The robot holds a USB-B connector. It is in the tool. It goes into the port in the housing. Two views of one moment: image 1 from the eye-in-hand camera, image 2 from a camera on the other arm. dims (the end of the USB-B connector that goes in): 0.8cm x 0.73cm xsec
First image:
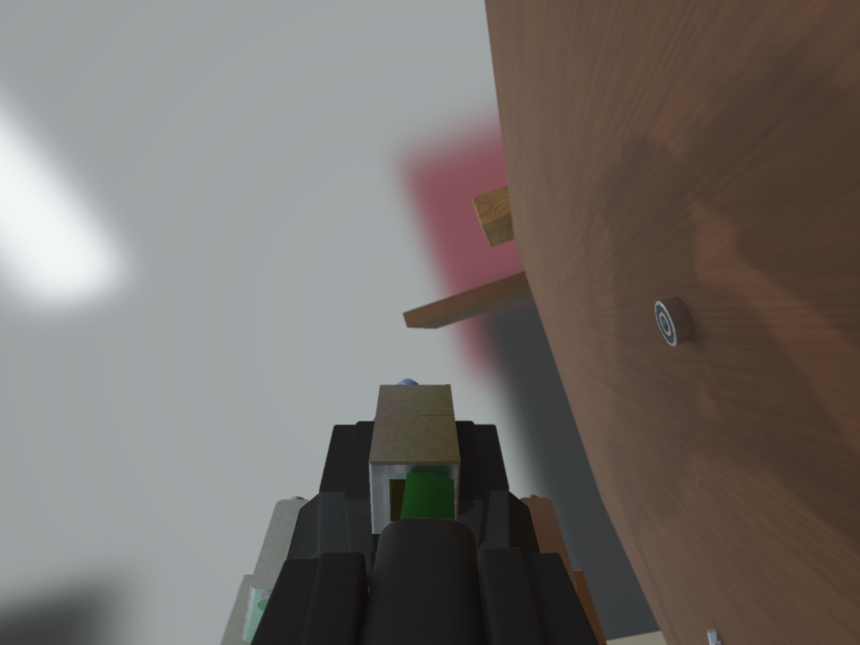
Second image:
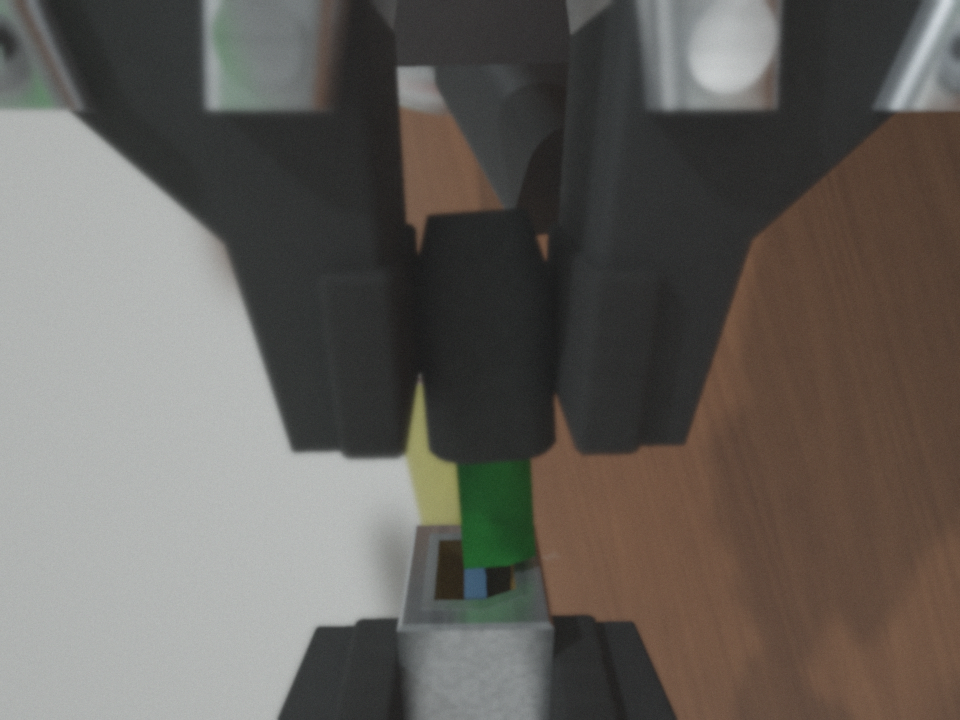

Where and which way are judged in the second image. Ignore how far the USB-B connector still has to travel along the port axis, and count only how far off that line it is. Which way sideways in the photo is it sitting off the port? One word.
right
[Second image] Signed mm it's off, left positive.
-2.4 mm
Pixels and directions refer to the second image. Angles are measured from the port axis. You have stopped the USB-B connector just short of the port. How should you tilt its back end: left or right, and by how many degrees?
Right, 4°
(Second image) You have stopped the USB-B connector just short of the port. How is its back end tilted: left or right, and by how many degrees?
Left, 4°
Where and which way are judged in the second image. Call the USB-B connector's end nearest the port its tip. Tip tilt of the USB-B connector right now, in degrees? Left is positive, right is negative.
-4°
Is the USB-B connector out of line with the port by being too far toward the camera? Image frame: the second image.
No
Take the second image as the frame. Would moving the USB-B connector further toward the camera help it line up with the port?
Yes
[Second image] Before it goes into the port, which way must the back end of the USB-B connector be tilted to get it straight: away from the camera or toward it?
The back end must be tilted 6° toward the camera.
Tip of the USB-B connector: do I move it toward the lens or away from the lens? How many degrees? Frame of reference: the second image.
Away from the lens, 6°
